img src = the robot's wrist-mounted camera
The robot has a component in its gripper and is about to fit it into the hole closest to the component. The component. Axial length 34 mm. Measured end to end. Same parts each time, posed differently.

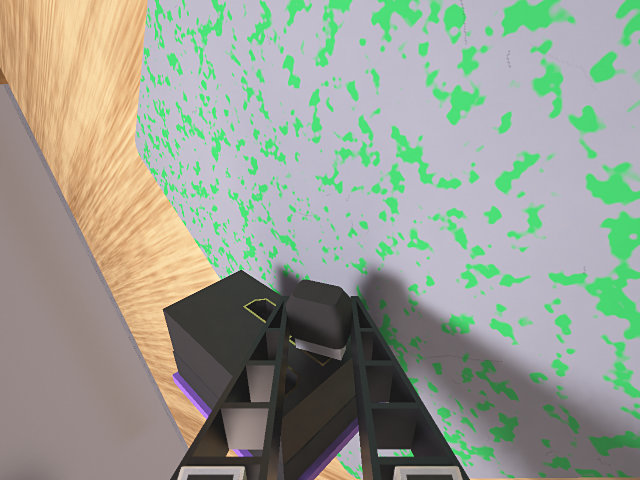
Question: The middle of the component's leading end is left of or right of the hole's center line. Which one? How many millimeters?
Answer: Right, 4 mm
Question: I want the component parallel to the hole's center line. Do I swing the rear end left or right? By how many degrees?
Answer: Right, 4 deg
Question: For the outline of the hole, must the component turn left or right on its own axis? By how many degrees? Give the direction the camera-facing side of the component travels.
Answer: Left, 21 deg
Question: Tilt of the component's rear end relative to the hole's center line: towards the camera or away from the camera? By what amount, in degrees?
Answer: Towards, 4 deg
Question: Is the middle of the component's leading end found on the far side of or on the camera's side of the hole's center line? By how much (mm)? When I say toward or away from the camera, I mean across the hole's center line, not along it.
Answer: Camera's side, 4 mm

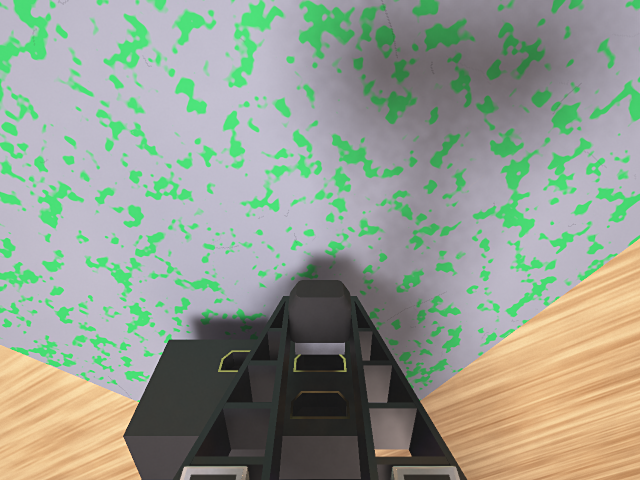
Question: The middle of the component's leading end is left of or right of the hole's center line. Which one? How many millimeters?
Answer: 0 mm
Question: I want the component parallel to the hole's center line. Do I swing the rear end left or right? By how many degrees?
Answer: 0 deg
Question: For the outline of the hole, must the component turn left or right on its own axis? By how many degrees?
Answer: 0 deg
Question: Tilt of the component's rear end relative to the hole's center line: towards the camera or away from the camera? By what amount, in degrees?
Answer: 0 deg
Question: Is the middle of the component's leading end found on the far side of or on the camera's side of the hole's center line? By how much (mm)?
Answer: 0 mm

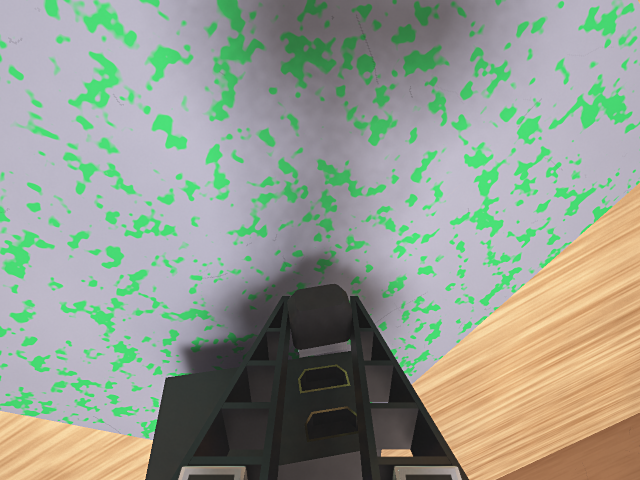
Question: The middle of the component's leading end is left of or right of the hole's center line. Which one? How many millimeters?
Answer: Left, 1 mm
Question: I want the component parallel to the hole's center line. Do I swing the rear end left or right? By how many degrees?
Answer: Right, 1 deg
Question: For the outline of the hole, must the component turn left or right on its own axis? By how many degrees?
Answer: Left, 1 deg
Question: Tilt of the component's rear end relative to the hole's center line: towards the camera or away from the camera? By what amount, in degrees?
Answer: Towards, 7 deg
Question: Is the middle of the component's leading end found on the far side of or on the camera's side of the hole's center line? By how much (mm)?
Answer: Far side, 4 mm

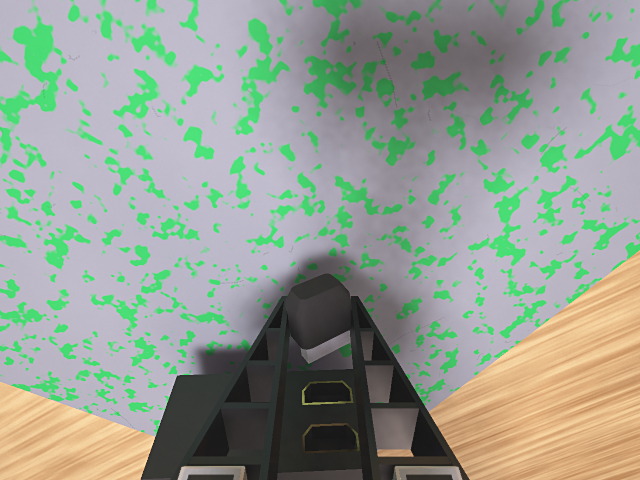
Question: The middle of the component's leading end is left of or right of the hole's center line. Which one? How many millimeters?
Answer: Left, 2 mm
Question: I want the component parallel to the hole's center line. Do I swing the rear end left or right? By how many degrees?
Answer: Right, 6 deg
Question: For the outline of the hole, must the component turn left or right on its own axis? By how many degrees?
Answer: Left, 28 deg
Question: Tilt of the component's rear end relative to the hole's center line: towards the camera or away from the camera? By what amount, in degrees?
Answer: Away, 3 deg
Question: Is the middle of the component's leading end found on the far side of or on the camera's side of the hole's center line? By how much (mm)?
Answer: Far side, 2 mm

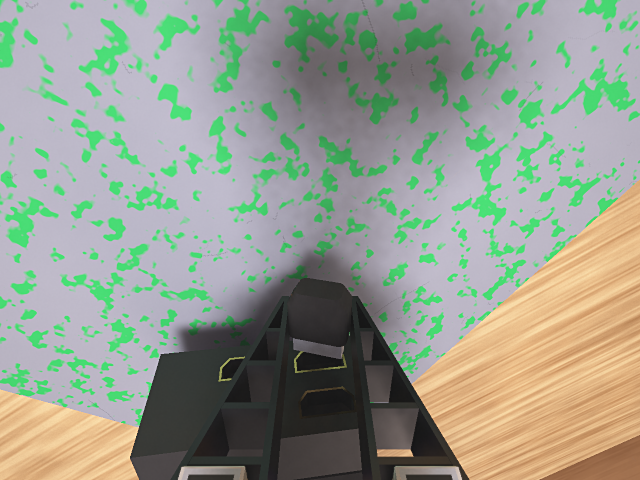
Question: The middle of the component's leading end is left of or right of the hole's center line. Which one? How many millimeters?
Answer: 0 mm
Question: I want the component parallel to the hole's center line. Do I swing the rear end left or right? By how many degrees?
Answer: 0 deg
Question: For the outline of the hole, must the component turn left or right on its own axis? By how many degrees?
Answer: Right, 23 deg
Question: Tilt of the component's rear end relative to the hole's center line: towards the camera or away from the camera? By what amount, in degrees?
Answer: 0 deg
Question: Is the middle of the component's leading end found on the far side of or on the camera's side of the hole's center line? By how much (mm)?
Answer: Camera's side, 2 mm

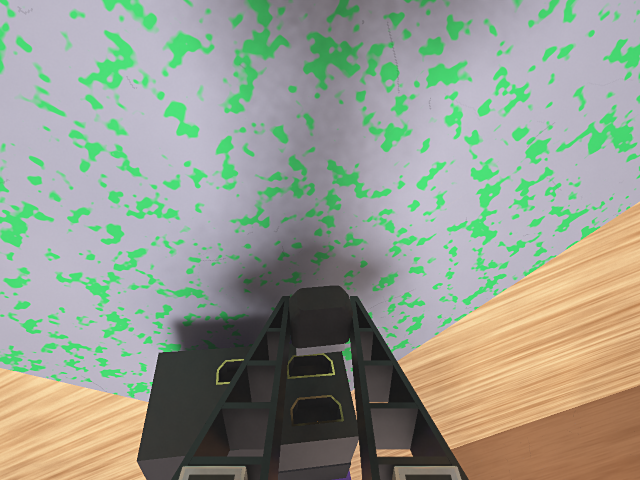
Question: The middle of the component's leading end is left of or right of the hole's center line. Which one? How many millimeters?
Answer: Right, 3 mm
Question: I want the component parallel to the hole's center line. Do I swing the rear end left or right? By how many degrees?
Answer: Right, 4 deg
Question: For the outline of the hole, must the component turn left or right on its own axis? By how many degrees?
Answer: Right, 1 deg
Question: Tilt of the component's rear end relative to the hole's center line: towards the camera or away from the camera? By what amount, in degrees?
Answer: Towards, 2 deg
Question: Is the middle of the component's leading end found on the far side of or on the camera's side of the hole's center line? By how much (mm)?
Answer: Camera's side, 4 mm

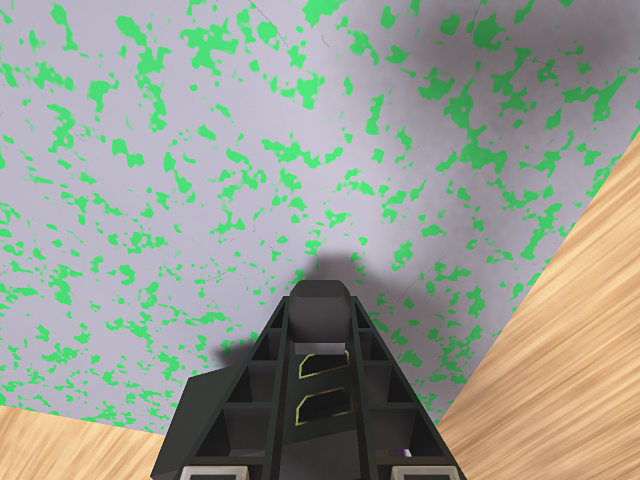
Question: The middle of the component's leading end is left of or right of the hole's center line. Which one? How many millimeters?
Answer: Right, 2 mm
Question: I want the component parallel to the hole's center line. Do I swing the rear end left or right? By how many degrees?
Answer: Left, 19 deg
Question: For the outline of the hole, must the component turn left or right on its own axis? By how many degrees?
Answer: 0 deg
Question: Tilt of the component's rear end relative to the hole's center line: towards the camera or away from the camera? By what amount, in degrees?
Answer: Towards, 9 deg
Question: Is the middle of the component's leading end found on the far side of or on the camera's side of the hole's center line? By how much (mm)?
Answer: Far side, 2 mm
